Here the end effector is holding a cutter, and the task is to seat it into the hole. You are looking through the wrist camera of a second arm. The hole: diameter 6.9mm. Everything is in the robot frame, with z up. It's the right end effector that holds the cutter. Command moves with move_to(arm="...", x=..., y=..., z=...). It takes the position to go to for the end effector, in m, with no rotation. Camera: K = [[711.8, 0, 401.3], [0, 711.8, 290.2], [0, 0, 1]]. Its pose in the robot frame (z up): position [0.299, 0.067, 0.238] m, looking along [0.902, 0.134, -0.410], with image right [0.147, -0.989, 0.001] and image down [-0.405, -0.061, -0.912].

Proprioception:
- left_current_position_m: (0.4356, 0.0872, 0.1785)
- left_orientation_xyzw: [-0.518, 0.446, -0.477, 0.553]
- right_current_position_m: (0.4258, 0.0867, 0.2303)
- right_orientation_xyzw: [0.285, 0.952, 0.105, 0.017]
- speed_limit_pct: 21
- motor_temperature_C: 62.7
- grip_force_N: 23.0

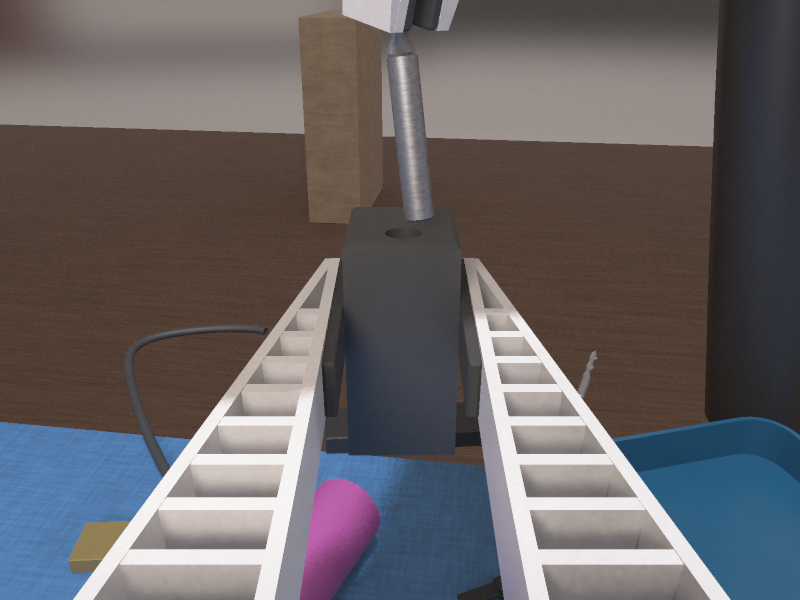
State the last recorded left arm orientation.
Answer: [-0.518, 0.446, -0.477, 0.553]
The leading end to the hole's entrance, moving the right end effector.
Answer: move_to(arm="right", x=0.4280, y=0.0900, z=0.2268)
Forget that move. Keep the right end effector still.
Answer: move_to(arm="right", x=0.4258, y=0.0867, z=0.2303)
